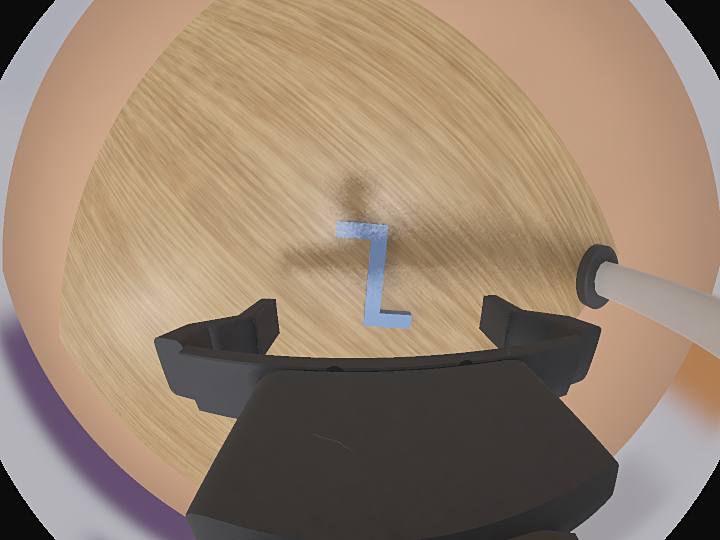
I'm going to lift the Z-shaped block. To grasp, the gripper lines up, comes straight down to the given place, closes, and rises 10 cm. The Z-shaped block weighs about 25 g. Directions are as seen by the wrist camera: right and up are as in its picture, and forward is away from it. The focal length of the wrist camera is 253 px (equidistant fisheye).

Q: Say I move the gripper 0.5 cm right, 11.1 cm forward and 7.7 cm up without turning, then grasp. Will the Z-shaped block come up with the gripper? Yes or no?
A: No
